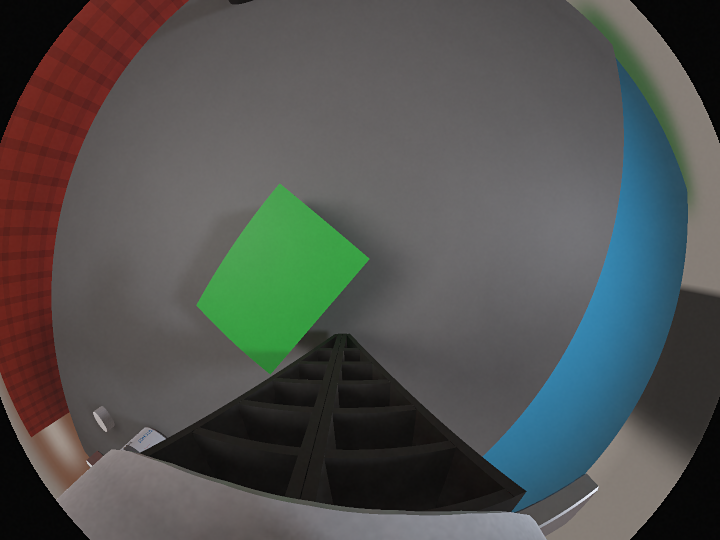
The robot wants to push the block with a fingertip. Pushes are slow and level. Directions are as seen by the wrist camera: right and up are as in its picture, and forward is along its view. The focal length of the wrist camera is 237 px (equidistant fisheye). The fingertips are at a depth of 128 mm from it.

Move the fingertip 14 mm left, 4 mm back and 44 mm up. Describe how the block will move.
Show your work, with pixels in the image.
The push goes from (342, 344) to (316, 265).
In the image, it goes mostly up.
The center of mass is at (283, 279). Projected to the push's height, it's at (289, 277).
The push's line passes right of the center of mass.
Pushing up, right of the center of mass, turns it counterclockwise.
Answer: It slides, and turns counterclockwise by about 30° (seen from above).

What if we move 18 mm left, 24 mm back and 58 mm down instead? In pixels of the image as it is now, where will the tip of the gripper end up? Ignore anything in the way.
(311, 449)
